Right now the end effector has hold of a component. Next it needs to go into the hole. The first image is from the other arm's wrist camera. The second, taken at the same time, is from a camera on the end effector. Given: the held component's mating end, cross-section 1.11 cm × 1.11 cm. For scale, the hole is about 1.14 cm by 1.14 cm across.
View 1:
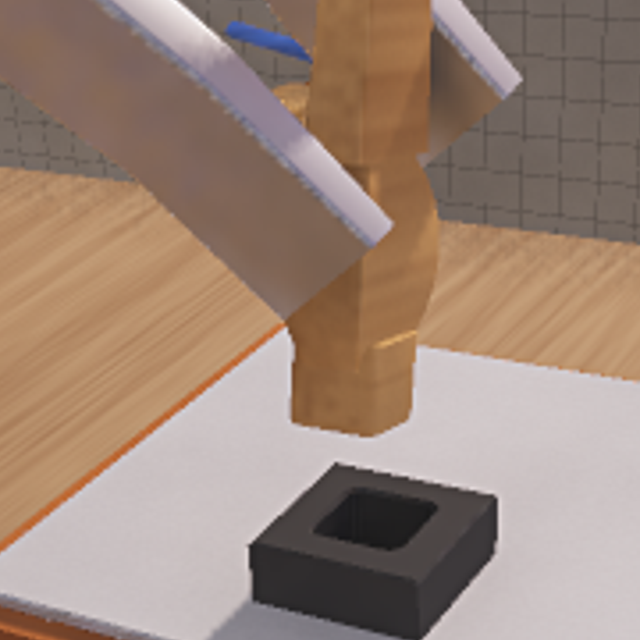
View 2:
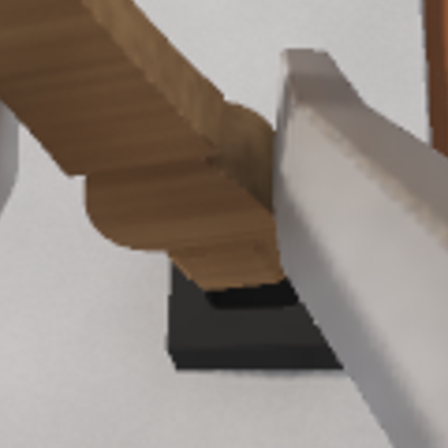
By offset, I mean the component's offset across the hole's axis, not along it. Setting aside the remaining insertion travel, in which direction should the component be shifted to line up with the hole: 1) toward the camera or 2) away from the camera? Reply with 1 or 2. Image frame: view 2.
2

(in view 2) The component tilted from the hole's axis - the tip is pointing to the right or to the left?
right

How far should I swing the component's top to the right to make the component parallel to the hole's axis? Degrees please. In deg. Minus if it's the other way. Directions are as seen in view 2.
13

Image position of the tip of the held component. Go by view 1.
[350, 421]

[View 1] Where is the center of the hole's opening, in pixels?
[373, 517]

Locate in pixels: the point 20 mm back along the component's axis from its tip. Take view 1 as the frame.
[361, 245]

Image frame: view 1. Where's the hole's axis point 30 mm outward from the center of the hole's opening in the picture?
[366, 277]

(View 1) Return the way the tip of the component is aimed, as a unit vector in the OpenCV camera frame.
[-0.02, 0.93, 0.36]

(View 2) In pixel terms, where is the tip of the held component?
[243, 242]

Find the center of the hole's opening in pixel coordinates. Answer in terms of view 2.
[256, 262]

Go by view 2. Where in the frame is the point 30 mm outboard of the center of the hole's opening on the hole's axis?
[224, 153]

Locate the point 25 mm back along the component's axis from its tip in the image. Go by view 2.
[161, 153]

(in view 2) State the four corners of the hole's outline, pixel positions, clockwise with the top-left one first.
[211, 220], [301, 218], [302, 305], [209, 307]

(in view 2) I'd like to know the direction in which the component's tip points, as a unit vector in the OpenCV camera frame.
[0.37, 0.51, 0.77]

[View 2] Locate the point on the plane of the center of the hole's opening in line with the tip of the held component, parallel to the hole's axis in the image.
[255, 282]

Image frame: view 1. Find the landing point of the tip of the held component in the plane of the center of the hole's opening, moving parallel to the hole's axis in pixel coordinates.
[353, 513]

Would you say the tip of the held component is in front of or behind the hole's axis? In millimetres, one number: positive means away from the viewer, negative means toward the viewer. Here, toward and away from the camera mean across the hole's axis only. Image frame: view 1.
1.2
